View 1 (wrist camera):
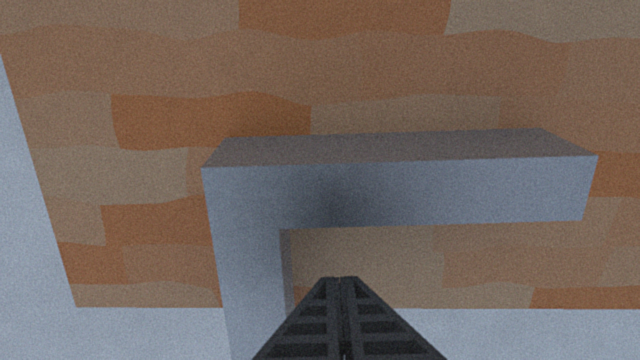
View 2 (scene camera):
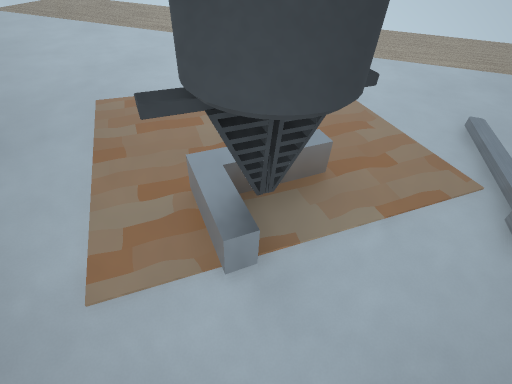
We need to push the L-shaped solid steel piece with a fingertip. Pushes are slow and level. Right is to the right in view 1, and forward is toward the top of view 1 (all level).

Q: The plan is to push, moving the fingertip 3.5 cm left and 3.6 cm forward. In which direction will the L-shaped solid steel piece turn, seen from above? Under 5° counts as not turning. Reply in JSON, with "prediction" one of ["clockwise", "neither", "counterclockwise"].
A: {"prediction": "clockwise"}

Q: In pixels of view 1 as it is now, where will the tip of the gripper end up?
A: [206, 172]
